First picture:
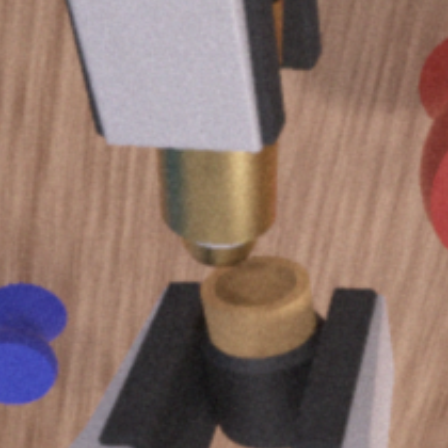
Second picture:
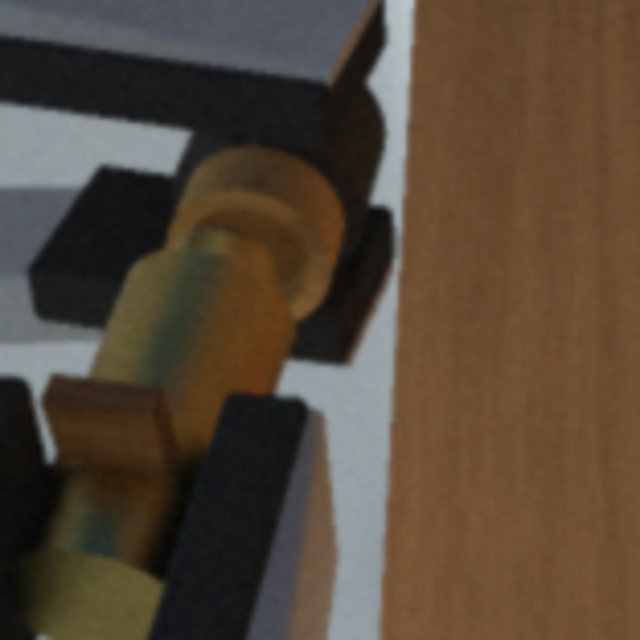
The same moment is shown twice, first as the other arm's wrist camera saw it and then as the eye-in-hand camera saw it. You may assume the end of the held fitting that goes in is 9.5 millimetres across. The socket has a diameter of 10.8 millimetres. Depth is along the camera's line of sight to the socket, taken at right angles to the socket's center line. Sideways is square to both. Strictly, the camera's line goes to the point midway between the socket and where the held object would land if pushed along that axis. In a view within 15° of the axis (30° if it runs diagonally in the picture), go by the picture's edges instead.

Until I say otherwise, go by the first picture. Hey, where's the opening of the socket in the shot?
(255, 283)
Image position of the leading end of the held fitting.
(219, 249)
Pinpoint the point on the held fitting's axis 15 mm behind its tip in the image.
(218, 151)
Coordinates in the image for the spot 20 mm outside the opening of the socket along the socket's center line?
(231, 147)
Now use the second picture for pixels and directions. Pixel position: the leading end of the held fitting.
(230, 259)
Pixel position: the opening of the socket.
(248, 260)
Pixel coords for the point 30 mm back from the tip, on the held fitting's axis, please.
(124, 540)
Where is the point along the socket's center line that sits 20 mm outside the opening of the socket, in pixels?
(198, 404)
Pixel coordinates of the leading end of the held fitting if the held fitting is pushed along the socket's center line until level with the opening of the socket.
(243, 223)
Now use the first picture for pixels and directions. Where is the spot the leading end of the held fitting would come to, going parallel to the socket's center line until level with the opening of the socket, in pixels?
(226, 283)
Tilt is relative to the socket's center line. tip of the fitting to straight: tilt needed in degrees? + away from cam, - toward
-7.7°
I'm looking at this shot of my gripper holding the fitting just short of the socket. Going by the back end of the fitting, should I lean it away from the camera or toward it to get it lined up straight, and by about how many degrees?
Away from the camera, 7.7°
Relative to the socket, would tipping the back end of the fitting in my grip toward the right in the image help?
No
